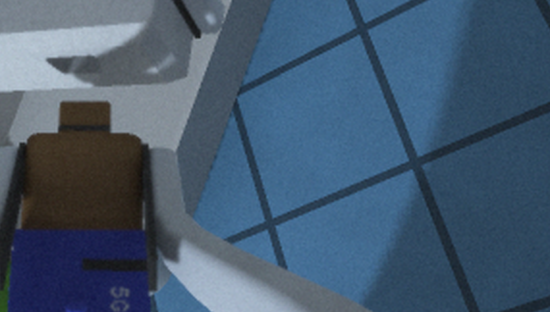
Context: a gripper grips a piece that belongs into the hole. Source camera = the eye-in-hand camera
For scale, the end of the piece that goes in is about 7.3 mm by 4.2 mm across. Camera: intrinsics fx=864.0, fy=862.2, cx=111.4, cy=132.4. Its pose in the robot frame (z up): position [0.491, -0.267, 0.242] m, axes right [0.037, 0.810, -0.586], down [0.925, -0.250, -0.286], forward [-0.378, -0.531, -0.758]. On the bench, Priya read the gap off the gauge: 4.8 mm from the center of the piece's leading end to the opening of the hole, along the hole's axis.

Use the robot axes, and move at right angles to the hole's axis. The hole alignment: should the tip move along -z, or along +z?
+z

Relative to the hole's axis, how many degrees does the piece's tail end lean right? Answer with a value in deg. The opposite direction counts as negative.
8

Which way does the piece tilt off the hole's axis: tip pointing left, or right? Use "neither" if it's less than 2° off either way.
Left

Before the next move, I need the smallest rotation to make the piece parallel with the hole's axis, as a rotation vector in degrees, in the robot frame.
[2, 3, -13]

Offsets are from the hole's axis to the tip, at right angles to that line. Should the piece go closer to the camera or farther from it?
Closer

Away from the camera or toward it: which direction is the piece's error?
Away from the camera.

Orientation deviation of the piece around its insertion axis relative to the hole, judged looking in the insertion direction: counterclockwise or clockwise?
clockwise

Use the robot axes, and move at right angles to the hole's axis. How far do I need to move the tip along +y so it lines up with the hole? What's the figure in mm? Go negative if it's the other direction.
0.7

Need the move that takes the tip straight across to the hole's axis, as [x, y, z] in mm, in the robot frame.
[-0.5, 0.7, 4.4]

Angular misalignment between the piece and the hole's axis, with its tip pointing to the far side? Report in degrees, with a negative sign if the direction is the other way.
11

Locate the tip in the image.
[85, 109]

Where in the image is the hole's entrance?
[76, 65]

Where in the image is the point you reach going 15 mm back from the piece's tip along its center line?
[83, 200]

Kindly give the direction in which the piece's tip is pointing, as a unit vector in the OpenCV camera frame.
[0.01, -0.84, 0.55]

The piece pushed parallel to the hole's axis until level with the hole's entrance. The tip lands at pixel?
[91, 80]

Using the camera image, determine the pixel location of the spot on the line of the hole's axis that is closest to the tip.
[70, 95]
